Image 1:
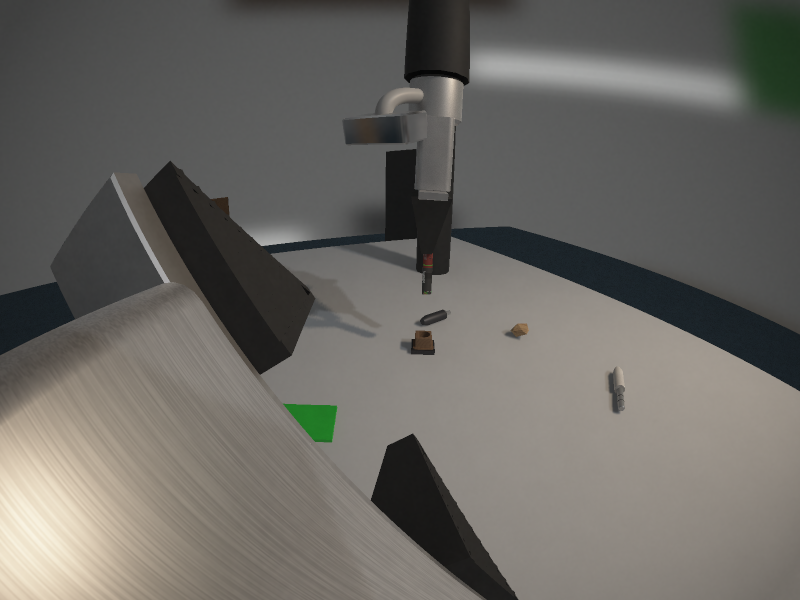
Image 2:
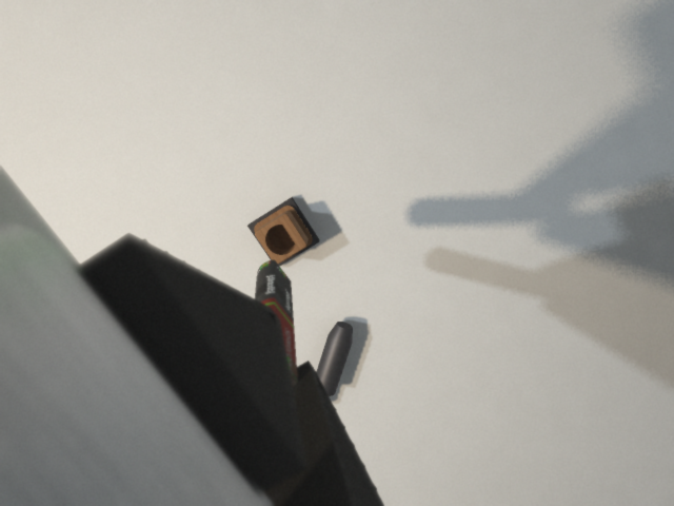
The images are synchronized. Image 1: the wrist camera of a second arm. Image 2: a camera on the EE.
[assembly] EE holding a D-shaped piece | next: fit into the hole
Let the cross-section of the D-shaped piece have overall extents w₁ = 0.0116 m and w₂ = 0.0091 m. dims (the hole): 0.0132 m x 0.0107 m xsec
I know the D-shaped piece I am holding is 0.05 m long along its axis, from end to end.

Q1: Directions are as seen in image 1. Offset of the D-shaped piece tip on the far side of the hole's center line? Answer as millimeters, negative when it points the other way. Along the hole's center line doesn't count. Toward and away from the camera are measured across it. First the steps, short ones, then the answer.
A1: Image 1: tip at (425, 293), hole at (423, 334)
Image 2: tip at (274, 275), hole at (281, 239)
Let g be the gap along the axis, d the offset away from image 1's camera, and s the offset to the right in image 1
s ≈ -0.2 mm
In image 1 it looks 39.1 mm out along the axis: 0.89 g + 0.46 d = 39.1
In image 2 it looks 2.7 mm across the axis (right is positive): 0.81 d - 0.58 s = 2.7
Solving: g = 42.3 mm, d = 3.2 mm
Answer: 3.2
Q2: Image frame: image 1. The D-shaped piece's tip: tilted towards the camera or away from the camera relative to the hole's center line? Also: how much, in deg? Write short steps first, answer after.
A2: If it were straight, the D-shaped piece would be seen about 69° from end-on
It's seen about 80° from end-on
Its back end leans 80 - 69 = 11° away from the camera, so its tip points towards the camera
Answer: towards, 11 deg
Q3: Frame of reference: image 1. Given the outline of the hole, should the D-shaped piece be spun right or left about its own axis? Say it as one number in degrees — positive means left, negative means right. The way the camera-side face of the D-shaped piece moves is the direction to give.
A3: 0
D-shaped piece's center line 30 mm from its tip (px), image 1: (426, 262)
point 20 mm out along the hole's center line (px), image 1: (424, 316)
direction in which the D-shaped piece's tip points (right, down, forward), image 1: [-0.03, 0.98, 0.19]
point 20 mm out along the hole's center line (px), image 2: (276, 251)
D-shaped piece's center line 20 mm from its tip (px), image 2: (274, 306)
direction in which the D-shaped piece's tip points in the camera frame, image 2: [-0.13, -0.39, 0.91]
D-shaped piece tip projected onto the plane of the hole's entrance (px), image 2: (285, 246)
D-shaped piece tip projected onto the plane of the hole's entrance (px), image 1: (423, 332)
